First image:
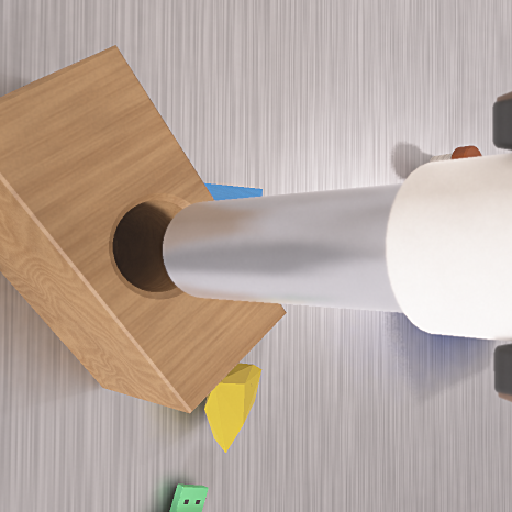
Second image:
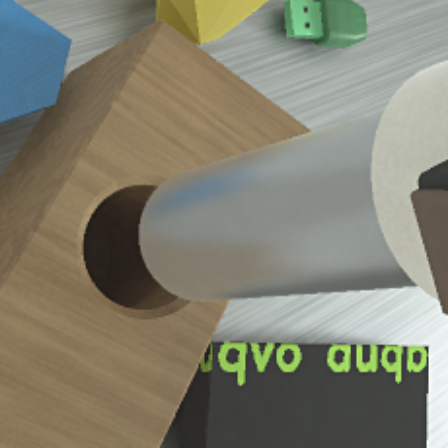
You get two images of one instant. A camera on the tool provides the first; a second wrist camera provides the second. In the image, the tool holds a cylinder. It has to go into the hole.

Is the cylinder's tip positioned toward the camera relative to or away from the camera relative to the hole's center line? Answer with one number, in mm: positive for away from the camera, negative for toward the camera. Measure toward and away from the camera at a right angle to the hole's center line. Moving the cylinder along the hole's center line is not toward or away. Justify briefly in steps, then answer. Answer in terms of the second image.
The second image: tip at (198, 235), hole at (149, 246)
The first image: tip at (203, 249), hole at (163, 246)
Let g be the gap along the axis, d the offset away from the second image's camera, and s the offset downward in the second image
s ≈ -0.5 mm
In the second image it looks 9.7 mm out along the axis: 0.4 g + 0.91 d = 9.7
In the first image it looks 10.5 mm out along the axis: 0.48 g - 0.24 d - 0.84 s = 10.5
Solving: g = 21.6 mm, d = 1.2 mm
Final answer: 1.2

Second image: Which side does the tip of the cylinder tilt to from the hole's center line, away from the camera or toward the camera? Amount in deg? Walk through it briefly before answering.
Tip at (198, 235)
50 mm back along its center line: (336, 209)
If it were straight, that would be at (338, 213)
The difference has a component of 1.5 px toward the camera
At about 5.03 px/mm, that's 1.5 / 5.03 = 0.3 mm
Its tail end leans asin(0.3 / 50) = 0° that way
Final answer: 0°

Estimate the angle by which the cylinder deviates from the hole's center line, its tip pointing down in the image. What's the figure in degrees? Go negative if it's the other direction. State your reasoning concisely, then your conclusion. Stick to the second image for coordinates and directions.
Tip at (198, 235)
50 mm back along its center line: (336, 209)
If it were straight, that would be at (338, 213)
The difference has a component of 4.1 px up in the image
At about 6.13 px/mm, that's 4.1 / 6.13 = 0.7 mm
Its tail end leans asin(0.7 / 50) = 1° that way, so its tip points down in the image
Final answer: 1

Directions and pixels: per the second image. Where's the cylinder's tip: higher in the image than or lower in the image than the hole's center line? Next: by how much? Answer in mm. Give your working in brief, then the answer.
Tip at (198, 235), hole at (149, 246)
Gap along the axis ≈ 21.5 mm
Pushed straight in, it lands at (153, 242)
Its miss has a component of 2.5 px up in the image
Scale that way ≈ 4.52 px/mm
Offset = 2.5 / 4.52 = 0.6 mm
Final answer: higher, 0.6 mm
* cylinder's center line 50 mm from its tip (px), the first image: (328, 248)
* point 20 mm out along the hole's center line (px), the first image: (200, 245)
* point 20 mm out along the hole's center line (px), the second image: (190, 239)
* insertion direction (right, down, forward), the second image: [-0.65, 0.14, 0.75]
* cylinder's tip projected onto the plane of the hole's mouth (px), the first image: (163, 250)
